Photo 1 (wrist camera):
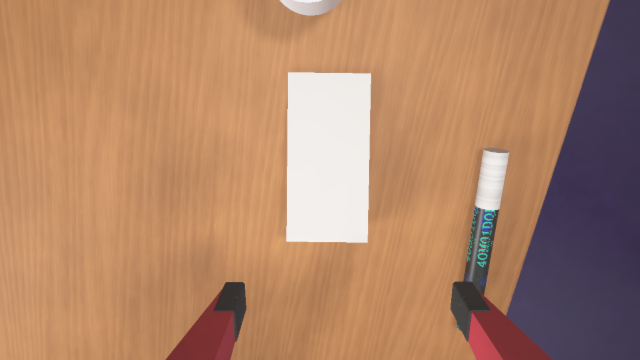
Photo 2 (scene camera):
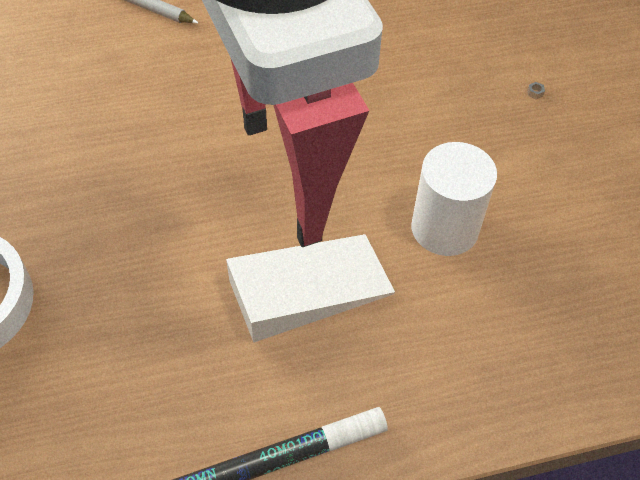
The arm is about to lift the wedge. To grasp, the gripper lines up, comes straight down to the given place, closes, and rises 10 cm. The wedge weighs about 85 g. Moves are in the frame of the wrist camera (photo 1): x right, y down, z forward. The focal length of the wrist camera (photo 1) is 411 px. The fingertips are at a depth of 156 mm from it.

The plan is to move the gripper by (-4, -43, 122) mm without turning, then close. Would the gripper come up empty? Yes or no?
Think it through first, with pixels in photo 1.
Open fingertips: (272, 182) and (387, 181)
Their height above the table: 13 mm
Way in: clear.
The fingers overlap it by 9 mm from their tips.
Width at the pads: 53 mm
Once gripped, the pads press on it head-on.
Weight: about 85 g
Center of mass: (327, 177), 3 mm horizontally from the middle of where it's gripped
The pads can hold that.
Answer: No

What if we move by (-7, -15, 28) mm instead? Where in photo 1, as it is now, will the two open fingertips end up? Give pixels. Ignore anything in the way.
(241, 245) and (416, 245)

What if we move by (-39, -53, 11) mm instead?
(154, 157) and (346, 156)

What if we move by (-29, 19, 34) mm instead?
(196, 315) and (364, 314)

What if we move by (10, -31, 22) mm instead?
(277, 210) and (458, 209)

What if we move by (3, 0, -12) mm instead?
(247, 305) and (470, 305)

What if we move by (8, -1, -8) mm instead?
(265, 298) and (481, 298)
